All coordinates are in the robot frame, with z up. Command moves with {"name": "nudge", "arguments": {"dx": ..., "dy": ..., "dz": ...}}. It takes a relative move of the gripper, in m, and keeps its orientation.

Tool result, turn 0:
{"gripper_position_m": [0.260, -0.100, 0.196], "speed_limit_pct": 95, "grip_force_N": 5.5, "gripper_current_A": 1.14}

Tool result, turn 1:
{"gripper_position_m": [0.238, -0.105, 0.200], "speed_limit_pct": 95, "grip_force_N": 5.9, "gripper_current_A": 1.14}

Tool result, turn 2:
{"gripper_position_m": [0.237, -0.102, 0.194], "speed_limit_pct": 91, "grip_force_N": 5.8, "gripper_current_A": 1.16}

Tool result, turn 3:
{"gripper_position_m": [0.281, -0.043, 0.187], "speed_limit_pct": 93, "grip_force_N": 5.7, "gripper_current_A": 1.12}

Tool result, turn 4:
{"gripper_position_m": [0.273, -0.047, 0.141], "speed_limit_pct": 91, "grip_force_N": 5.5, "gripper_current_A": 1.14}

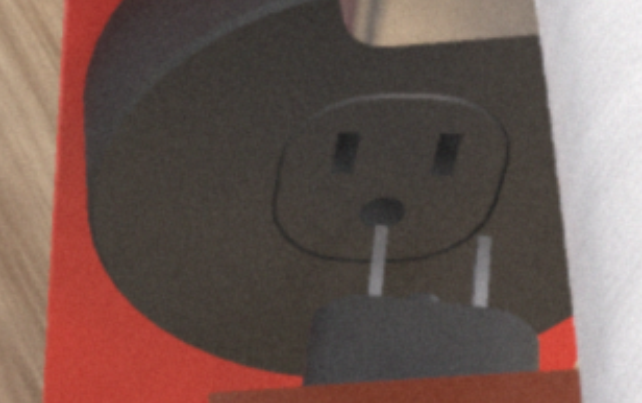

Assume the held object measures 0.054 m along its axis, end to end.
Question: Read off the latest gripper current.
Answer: 1.14 A
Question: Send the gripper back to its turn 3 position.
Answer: {"name": "nudge", "arguments": {"dx": 0.008, "dy": 0.004, "dz": 0.046}}
